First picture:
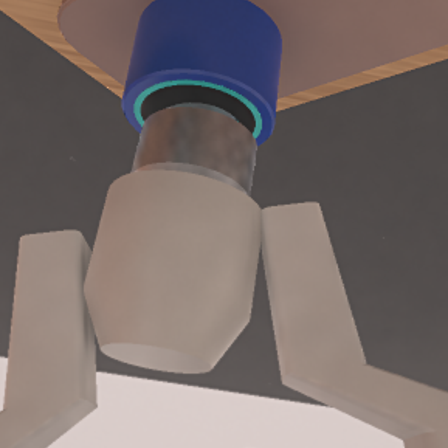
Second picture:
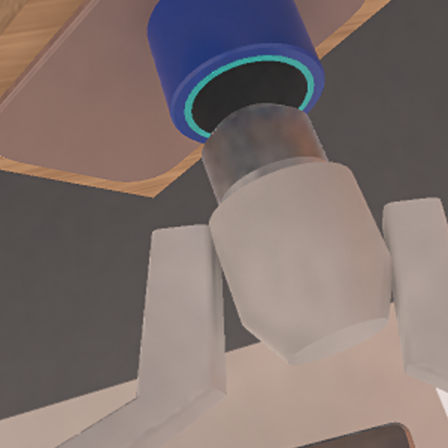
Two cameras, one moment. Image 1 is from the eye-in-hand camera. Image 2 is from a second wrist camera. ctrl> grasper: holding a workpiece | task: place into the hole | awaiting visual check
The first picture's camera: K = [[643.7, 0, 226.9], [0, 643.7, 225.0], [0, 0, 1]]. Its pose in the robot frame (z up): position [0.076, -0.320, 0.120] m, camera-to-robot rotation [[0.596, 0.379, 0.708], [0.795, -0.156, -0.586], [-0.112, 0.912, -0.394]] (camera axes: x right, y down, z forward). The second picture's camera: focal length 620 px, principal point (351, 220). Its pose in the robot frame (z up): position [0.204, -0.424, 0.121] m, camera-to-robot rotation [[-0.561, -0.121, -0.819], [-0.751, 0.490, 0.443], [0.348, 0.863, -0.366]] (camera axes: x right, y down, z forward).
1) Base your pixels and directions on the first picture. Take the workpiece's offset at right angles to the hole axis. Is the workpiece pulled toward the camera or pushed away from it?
pulled
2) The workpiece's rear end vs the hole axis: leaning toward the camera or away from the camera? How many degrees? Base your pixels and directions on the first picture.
0.6° toward
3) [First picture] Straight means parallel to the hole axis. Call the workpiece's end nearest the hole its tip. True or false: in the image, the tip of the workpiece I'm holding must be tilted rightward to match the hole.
False
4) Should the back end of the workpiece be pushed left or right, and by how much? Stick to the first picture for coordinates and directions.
Right, 2.3°
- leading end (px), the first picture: (202, 126)
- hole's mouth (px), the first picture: (198, 119)
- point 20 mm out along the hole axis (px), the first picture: (180, 237)
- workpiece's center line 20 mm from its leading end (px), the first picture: (178, 248)
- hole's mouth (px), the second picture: (251, 101)
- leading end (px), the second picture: (251, 128)
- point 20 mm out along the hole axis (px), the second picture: (292, 215)
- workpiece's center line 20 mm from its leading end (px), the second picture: (298, 241)
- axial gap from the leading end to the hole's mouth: 0.0029 m
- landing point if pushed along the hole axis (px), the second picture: (246, 113)
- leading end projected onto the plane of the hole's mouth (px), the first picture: (204, 110)
